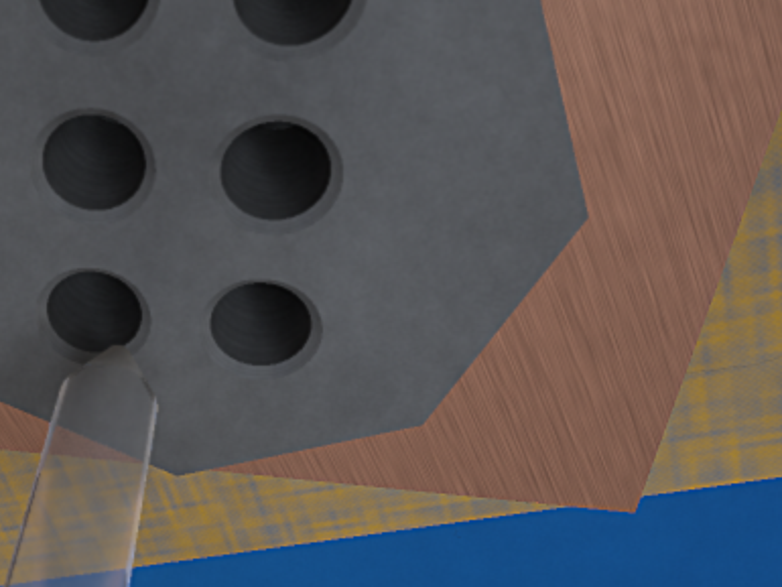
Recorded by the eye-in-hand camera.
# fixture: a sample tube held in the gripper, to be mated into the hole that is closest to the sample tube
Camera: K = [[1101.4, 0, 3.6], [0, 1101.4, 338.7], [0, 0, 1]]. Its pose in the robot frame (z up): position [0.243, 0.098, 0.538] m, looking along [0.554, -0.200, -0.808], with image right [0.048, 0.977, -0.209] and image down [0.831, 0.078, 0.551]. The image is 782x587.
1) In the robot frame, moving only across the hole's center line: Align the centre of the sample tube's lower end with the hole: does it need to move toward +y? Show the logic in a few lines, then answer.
Move to the right ≈ -5.9 mm, along [0.19, 0.98, 0.00]
Move away from the viewer ≈ -1.0 mm, along [0.98, -0.19, 0.00]
y: -5.9 × 0.98 + -1.0 × -0.19 = -5.6 mm
Answer: No

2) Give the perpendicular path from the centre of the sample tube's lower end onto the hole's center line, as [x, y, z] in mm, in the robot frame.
[-2.1, -5.6, 0.0]

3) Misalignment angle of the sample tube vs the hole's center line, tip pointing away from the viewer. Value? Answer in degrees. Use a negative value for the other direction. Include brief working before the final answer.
If it were straight, the sample tube would be seen about 35° from end-on
It's seen about 35° from end-on
Its tail end leans 35 - 35 = 0°
Answer: 0

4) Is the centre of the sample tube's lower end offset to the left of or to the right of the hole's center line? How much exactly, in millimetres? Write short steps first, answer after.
Tip at (118, 354), hole at (92, 318)
Gap along the axis ≈ 7.6 mm
Pushed straight in, it lands at (123, 330)
Its miss has a component of 33.3 px to the right
Scale that way ≈ 5.62 px/mm
Offset = 33.3 / 5.62 = 5.9 mm
Answer: 5.9 mm right

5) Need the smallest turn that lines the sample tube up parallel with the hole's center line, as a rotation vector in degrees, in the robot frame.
[0, 0, 0]

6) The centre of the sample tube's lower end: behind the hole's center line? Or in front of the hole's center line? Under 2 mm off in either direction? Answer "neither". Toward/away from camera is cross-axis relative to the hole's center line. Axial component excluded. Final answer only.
neither

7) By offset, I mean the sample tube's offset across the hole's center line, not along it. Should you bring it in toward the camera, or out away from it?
In toward the camera
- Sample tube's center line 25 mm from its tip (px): (98, 445)
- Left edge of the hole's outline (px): (45, 306)
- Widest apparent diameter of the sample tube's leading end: 23 px
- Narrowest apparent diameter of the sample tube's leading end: 19 px
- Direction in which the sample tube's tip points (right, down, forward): [0.21, -0.55, 0.81]
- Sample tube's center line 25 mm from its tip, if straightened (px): (98, 445)
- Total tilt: 0°
